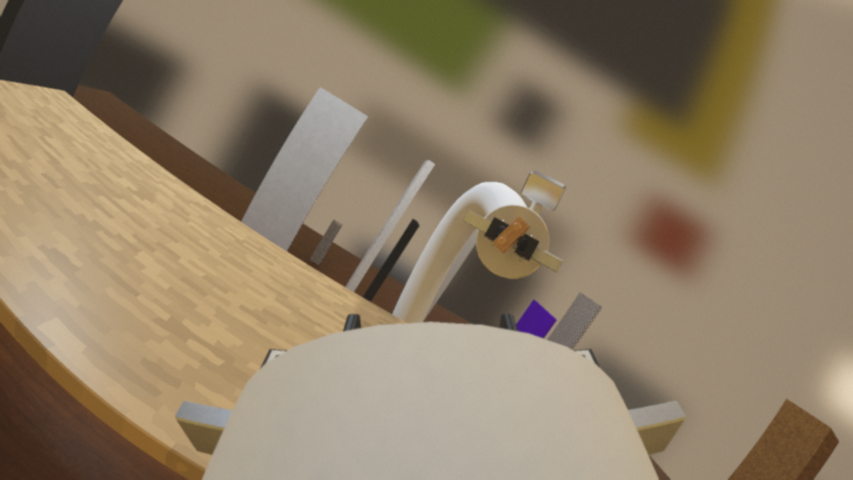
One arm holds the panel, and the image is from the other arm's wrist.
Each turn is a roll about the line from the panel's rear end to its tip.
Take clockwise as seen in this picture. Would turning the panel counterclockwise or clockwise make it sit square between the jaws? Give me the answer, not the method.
Counterclockwise

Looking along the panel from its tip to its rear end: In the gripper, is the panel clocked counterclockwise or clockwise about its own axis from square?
Clockwise

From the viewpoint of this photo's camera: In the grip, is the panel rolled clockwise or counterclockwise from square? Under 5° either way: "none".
Clockwise

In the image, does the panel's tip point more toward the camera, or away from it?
Toward
